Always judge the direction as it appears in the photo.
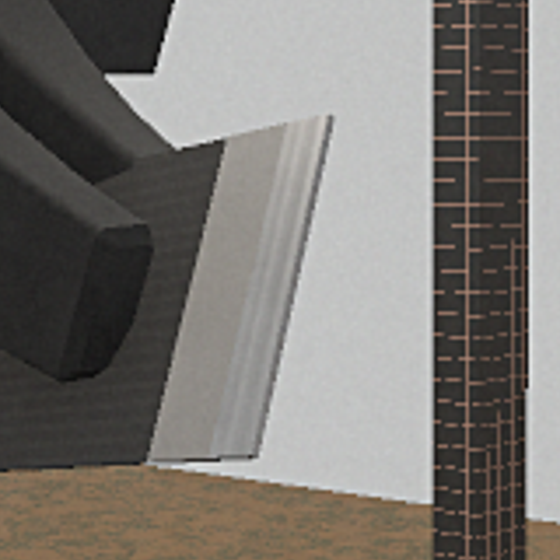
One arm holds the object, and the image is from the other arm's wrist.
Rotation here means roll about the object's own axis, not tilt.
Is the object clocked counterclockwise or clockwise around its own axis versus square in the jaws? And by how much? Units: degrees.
29 deg clockwise

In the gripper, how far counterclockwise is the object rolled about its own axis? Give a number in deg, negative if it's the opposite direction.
-29
